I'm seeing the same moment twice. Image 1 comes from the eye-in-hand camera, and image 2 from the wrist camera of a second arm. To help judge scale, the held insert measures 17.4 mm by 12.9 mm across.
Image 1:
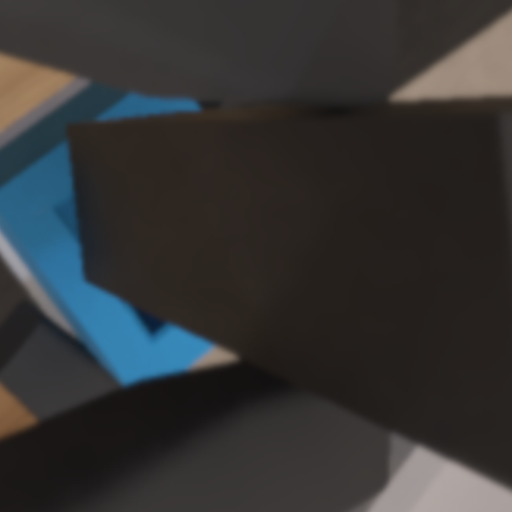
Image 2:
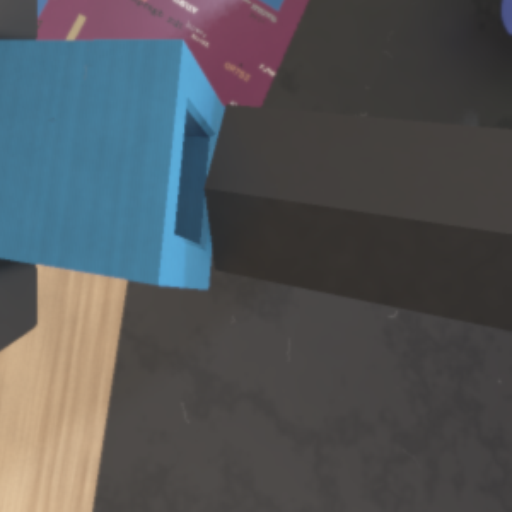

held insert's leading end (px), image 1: (131, 195)
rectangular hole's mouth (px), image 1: (156, 235)
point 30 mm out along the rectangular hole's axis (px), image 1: (232, 269)
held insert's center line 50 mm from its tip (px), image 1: (303, 226)
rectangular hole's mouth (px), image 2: (197, 180)
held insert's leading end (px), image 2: (220, 189)
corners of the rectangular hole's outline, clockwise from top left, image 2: (187, 103), (214, 137), (205, 245), (175, 233)
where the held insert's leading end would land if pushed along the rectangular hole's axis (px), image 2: (205, 187)
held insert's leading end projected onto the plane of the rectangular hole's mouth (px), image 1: (127, 193)
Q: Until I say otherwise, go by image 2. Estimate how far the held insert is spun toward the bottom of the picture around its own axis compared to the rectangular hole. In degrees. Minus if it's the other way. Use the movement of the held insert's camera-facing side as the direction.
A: -29
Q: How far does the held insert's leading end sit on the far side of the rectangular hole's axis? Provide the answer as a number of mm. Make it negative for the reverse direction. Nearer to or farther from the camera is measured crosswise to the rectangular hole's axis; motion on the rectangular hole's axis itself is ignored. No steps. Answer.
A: 6
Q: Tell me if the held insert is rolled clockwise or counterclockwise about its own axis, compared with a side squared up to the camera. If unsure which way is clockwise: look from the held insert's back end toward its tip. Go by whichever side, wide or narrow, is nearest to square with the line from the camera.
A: clockwise
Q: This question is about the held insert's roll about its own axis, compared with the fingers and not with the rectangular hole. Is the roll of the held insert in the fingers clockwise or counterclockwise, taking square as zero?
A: counterclockwise
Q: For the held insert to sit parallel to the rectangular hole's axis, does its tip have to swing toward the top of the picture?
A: no
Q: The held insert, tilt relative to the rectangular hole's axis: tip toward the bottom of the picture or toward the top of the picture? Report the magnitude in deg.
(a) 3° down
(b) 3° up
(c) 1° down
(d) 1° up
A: b
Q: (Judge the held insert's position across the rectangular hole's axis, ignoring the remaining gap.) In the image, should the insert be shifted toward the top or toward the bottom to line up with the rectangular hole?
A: Toward the top
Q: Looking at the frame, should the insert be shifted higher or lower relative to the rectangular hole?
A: Higher
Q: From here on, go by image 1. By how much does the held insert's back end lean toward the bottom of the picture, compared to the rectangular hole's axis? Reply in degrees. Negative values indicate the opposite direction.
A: -2
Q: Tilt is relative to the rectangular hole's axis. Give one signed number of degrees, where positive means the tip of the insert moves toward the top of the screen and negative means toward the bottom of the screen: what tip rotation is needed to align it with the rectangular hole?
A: 2
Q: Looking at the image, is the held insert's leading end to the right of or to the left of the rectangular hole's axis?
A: left
